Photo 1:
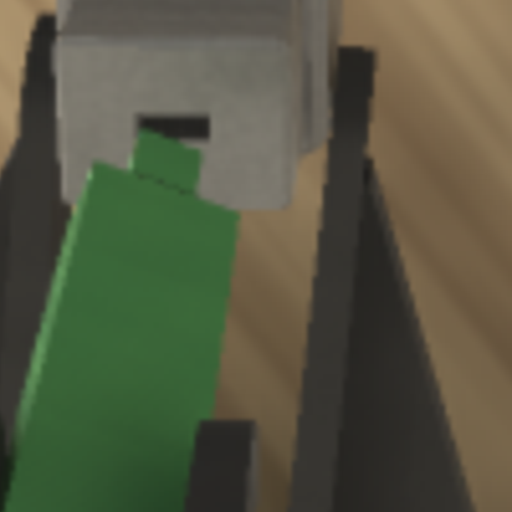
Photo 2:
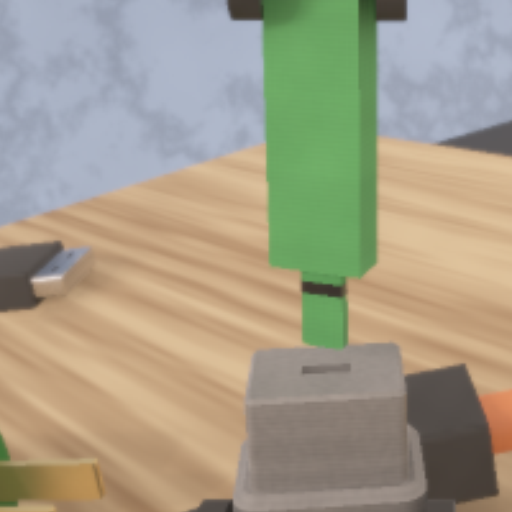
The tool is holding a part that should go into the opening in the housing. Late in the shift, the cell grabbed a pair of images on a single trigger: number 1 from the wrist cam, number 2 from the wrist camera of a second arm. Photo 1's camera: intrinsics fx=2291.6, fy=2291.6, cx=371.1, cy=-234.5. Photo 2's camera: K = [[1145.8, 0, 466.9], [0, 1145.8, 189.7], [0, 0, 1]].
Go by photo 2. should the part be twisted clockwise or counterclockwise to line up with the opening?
counterclockwise

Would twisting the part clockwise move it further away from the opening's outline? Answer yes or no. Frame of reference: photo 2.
Yes

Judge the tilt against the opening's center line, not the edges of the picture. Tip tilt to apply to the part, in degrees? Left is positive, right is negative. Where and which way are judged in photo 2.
-1.6°

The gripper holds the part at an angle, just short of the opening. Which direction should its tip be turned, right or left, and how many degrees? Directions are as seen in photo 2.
Right, 1.6 degrees

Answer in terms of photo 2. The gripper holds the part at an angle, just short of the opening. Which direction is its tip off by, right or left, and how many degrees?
Left, 1.6 degrees
